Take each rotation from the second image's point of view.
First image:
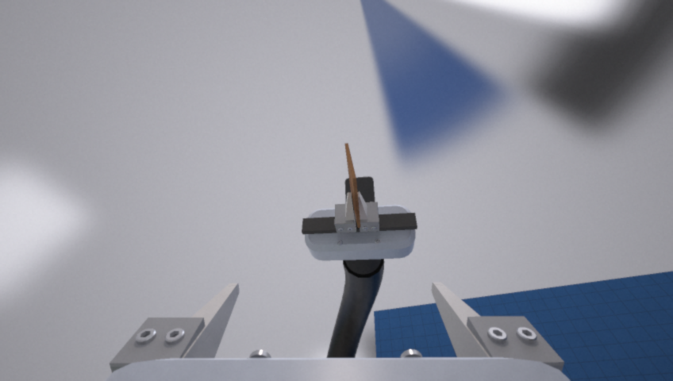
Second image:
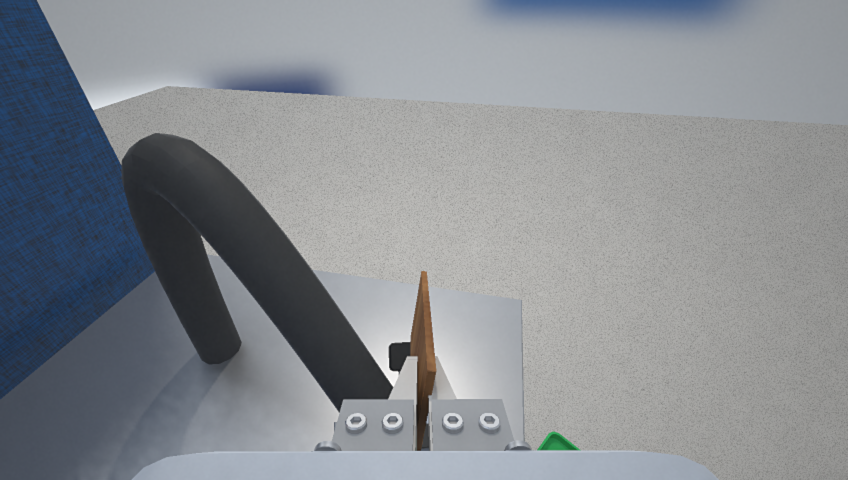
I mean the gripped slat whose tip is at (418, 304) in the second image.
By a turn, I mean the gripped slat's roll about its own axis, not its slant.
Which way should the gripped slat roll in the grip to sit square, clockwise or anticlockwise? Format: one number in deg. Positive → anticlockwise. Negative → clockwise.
9
